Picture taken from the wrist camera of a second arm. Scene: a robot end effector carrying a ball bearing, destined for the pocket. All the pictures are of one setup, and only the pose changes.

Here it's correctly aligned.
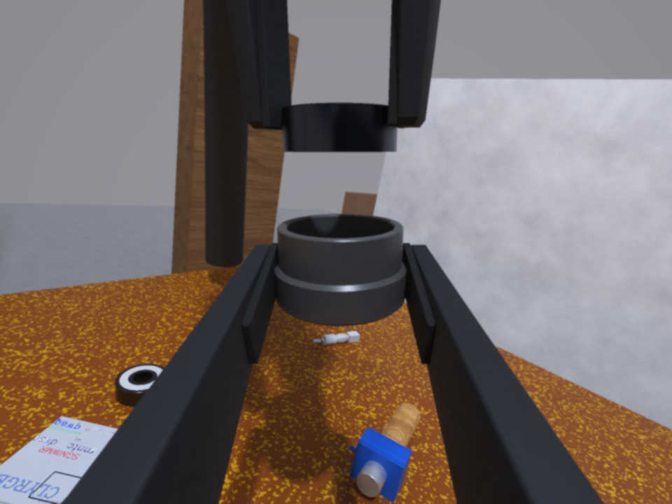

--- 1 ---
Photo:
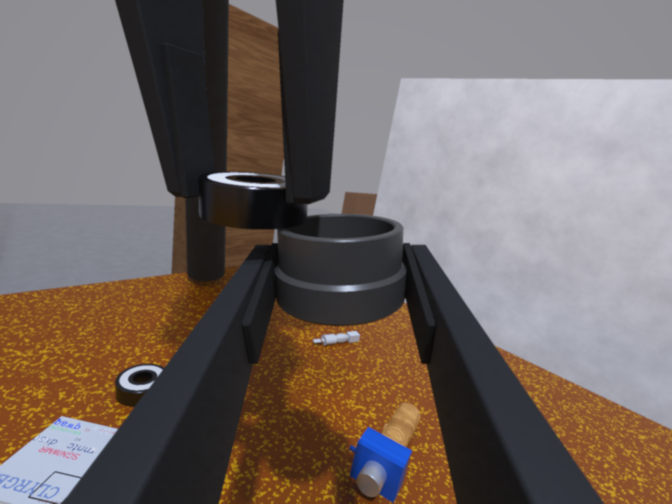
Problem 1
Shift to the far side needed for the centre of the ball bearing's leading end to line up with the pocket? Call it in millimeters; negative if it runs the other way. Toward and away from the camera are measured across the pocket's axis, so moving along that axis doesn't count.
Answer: -6.8
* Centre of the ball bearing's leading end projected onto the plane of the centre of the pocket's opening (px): (255, 222)

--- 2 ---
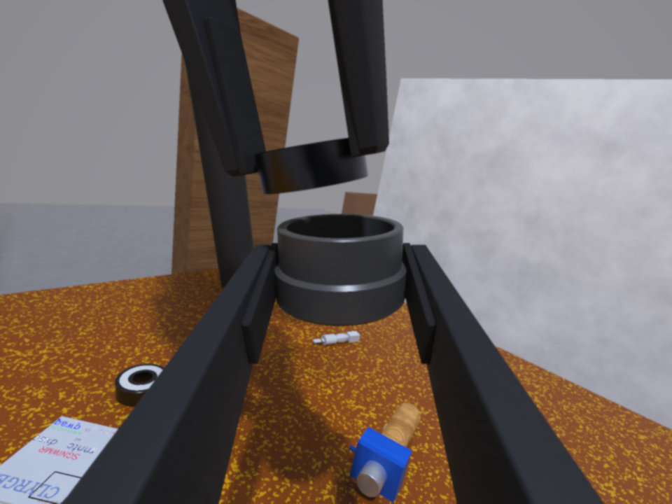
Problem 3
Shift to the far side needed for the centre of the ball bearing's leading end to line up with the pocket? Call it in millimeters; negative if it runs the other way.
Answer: -3.4
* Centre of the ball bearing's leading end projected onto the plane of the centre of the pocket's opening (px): (316, 222)

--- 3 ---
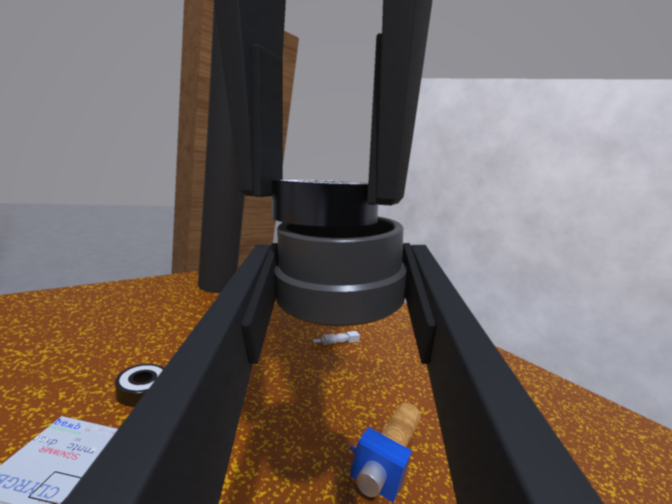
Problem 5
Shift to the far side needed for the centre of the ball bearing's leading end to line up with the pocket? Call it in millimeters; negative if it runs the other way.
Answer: -1.9
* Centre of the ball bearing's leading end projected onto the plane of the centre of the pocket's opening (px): (325, 223)
